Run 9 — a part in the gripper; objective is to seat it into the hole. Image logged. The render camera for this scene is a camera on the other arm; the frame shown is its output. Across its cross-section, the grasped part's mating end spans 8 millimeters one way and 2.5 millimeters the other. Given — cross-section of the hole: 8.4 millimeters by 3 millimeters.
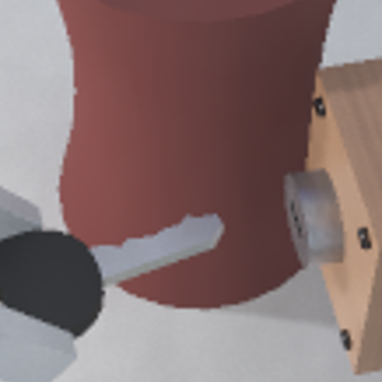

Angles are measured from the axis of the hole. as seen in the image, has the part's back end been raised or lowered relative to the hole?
it's been lowered.
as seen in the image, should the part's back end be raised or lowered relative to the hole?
it should be raised.
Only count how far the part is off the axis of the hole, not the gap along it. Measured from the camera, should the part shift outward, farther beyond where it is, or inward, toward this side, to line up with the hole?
Outward
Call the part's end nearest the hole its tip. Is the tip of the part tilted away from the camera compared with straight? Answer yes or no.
yes
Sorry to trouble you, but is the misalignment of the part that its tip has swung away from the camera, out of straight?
Yes
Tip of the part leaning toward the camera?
No
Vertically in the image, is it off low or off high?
High
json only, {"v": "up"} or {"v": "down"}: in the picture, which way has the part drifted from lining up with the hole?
{"v": "up"}
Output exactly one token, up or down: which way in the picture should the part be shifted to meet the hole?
down
